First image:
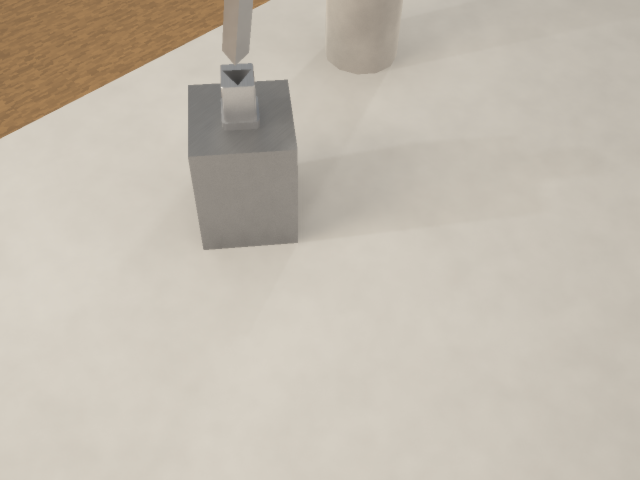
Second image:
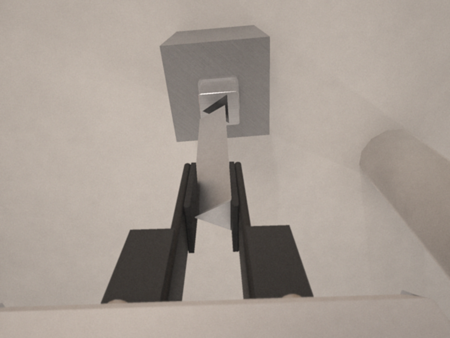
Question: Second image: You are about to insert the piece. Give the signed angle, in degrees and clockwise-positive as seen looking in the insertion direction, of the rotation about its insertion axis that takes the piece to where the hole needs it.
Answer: -3°
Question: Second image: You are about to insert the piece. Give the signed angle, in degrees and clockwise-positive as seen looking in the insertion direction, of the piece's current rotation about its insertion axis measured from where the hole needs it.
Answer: +3°
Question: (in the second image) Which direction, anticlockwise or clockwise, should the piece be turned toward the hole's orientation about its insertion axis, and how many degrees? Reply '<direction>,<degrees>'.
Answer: anticlockwise,3
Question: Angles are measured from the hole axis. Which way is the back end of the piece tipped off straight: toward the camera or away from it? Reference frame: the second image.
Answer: The back end is tipped away from the camera.
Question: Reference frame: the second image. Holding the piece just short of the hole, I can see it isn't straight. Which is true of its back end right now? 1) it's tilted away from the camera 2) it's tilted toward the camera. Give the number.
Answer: 1
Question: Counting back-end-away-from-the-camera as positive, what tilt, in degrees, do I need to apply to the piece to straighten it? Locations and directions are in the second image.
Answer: -7 degrees
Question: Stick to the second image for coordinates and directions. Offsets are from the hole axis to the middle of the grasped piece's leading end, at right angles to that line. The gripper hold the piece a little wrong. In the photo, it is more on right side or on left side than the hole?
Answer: Left side
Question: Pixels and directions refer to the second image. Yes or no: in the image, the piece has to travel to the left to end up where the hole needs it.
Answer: No
